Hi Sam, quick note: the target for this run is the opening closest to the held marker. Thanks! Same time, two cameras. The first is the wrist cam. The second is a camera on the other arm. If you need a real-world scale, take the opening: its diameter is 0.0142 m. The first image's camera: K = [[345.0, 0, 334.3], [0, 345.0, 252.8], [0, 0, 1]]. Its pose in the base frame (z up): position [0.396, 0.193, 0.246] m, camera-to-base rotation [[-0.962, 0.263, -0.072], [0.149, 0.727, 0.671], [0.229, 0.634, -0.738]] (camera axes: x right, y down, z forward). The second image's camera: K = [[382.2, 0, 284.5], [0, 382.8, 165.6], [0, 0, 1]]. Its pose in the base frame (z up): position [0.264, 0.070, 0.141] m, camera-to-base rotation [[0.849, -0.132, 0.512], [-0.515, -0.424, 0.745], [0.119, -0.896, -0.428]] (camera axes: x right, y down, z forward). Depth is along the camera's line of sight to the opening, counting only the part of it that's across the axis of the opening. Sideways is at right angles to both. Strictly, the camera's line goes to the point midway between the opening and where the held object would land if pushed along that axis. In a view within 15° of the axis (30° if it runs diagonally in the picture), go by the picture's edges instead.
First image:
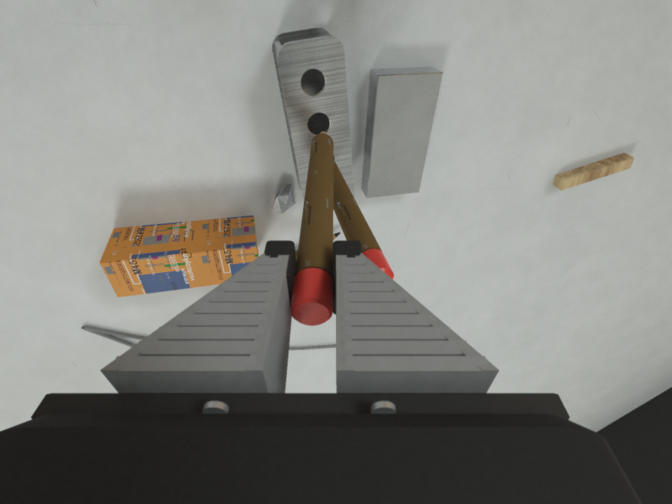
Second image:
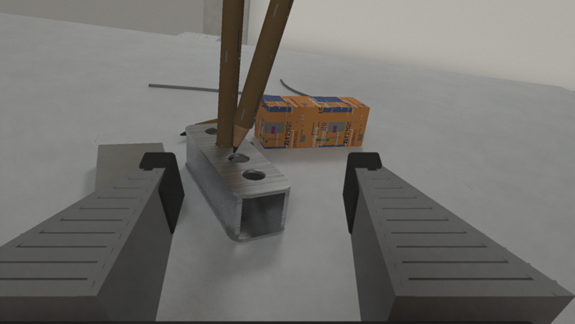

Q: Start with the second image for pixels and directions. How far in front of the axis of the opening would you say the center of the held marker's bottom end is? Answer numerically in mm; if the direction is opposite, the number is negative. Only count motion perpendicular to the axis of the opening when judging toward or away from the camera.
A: -3
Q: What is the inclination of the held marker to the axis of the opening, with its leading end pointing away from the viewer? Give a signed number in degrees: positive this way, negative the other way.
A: -4
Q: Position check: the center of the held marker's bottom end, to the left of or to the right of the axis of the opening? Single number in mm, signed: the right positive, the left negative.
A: -3
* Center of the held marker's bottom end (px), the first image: (323, 131)
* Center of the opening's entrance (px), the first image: (318, 124)
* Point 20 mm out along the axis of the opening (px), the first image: (325, 136)
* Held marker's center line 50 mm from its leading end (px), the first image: (321, 167)
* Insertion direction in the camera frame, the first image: [-0.23, -0.63, 0.74]
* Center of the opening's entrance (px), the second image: (238, 158)
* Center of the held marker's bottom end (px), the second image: (233, 152)
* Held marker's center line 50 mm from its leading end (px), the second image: (256, 81)
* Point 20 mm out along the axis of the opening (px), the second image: (240, 129)
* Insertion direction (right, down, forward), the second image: [-0.12, 0.90, 0.43]
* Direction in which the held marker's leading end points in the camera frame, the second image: [-0.33, 0.89, 0.33]
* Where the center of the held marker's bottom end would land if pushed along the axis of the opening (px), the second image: (233, 156)
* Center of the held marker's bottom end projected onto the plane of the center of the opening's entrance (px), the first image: (322, 129)
